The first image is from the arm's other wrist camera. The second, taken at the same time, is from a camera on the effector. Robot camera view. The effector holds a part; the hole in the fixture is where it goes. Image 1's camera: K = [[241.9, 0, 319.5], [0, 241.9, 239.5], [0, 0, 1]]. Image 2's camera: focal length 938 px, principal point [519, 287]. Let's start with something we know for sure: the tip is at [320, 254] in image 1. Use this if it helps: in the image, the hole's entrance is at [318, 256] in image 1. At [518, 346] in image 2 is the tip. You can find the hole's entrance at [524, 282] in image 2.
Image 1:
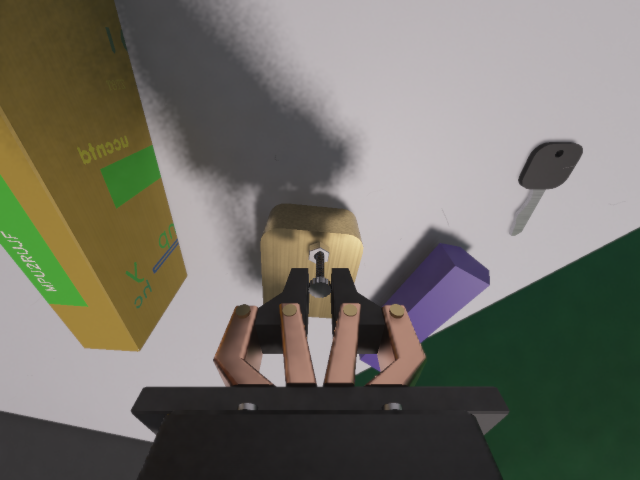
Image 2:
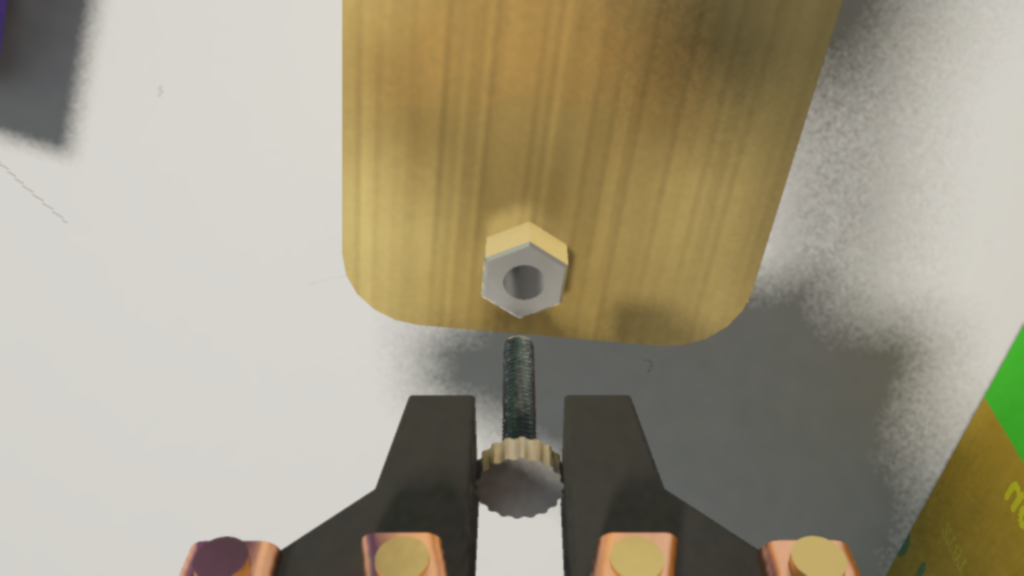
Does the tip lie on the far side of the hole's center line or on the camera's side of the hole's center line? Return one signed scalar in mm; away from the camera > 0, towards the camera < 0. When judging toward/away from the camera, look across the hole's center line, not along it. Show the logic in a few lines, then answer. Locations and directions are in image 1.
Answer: Image 1: tip at [320, 254], hole at [318, 256]
Image 2: tip at [518, 346], hole at [524, 282]
Let g be the gap along the axis, d the offset away from image 1's camera, and s the offset to the right in image 1
s ≈ 0.7 mm
In image 1 it looks -1.3 mm out along the axis: 0.64 g + 0.77 d = -1.3
In image 2 it looks 8.2 mm out along the axis: 0.57 g - 0.82 d - 0.01 s = 8.2
Solving: g = 5.5 mm, d = -6.2 mm
Answer: -6.2

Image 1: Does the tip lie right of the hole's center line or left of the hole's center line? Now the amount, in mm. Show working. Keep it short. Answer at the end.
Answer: Tip at [320, 254], hole at [318, 256]
Gap along the axis ≈ 5.4 mm
Pushed straight in, it lands at [320, 247]
Its miss has a component of 1.4 px right
Scale that way ≈ 1.93 px/mm
Offset = 1.4 / 1.93 = 0.7 mm
Answer: Right, 0.7 mm

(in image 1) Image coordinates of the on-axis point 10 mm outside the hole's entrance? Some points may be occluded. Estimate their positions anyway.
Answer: [318, 269]

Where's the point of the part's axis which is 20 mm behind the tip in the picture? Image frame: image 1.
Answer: [320, 283]

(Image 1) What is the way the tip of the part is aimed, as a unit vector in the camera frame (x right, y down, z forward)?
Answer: [0.01, -0.58, 0.82]

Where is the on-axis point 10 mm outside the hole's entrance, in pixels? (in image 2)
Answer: [524, 330]

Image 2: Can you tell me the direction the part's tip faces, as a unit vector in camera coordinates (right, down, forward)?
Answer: [-0.01, -0.59, 0.81]

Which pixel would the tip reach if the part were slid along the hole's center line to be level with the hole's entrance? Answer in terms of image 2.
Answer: [518, 320]

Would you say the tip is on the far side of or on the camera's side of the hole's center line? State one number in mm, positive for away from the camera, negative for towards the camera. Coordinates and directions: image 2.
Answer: 6.2

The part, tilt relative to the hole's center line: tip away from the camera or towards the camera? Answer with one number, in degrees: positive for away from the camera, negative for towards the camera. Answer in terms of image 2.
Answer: -1
